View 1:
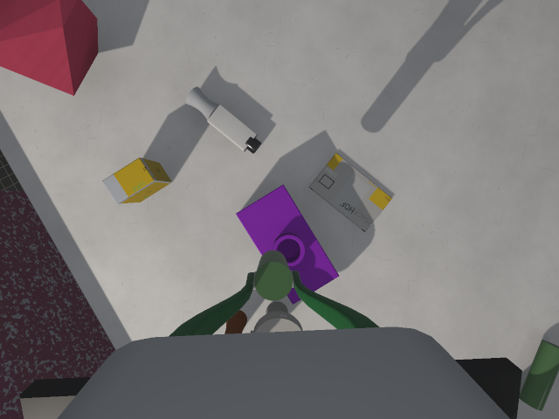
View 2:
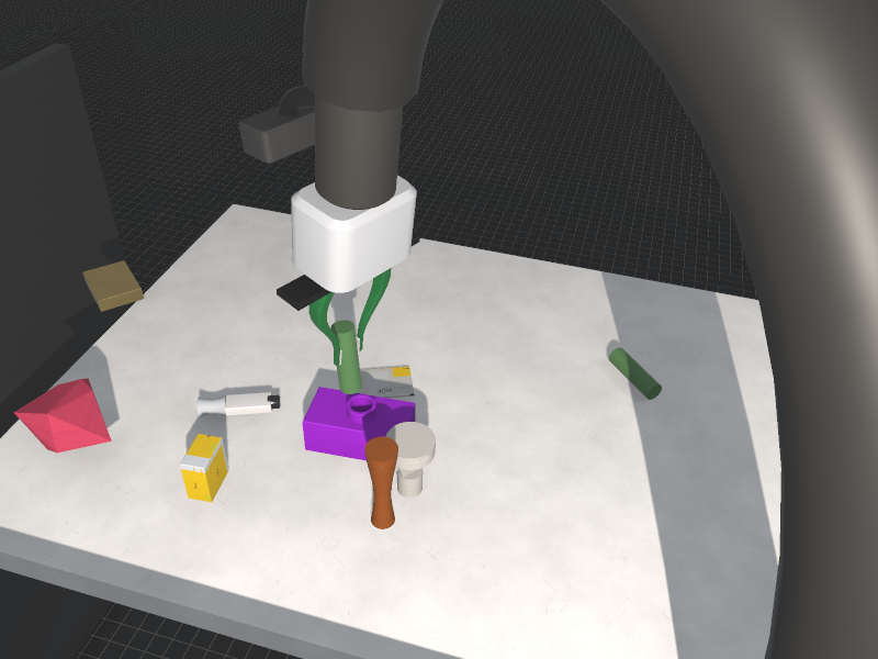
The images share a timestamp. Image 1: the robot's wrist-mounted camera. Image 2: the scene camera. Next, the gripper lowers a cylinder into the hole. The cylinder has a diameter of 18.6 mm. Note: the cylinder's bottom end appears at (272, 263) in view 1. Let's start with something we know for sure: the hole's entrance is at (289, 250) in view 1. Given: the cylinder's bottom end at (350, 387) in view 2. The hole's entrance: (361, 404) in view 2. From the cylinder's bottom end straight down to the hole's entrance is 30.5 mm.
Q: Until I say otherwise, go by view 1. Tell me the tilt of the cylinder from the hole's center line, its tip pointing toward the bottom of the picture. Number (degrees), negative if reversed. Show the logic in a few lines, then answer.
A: Tip at (272, 263)
50 mm back along its center line: (273, 276)
If it were straight, that would be at (273, 286)
The difference has a component of 9.7 px toward the top of the picture
At about 1.9 px/mm, that's 9.7 / 1.9 = 5.1 mm
Its rear end leans asin(5.1 / 50) = 6° that way, so its tip points toward the bottom of the picture
Answer: 6
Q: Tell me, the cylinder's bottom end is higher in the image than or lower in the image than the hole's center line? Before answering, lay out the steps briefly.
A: Tip at (272, 263), hole at (289, 250)
Gap along the axis ≈ 30.5 mm
Pushed straight in, it lands at (272, 254)
Its miss has a component of 3.6 px toward the bottom of the picture
Scale that way ≈ 1.25 px/mm
Offset = 3.6 / 1.25 = 2.9 mm
Answer: lower
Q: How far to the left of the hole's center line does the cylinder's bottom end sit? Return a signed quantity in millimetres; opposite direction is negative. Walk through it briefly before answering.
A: Tip at (272, 263), hole at (289, 250)
Gap along the axis ≈ 30.5 mm
Pushed straight in, it lands at (272, 254)
Its miss has a component of 16.5 px to the left
Scale that way ≈ 1.26 px/mm
Offset = 16.5 / 1.26 = 13.1 mm
Answer: 13.1
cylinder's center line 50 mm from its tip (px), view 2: (344, 338)
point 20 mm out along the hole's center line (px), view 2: (360, 387)
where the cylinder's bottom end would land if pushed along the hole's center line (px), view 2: (352, 413)
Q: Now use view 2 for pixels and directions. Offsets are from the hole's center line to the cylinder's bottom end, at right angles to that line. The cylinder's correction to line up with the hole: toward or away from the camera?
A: Away
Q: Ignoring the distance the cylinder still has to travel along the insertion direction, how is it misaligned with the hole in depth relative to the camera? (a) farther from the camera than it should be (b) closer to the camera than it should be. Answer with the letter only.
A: b
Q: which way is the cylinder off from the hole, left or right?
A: left
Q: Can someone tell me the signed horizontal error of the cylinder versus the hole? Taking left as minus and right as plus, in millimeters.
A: -8.1 mm
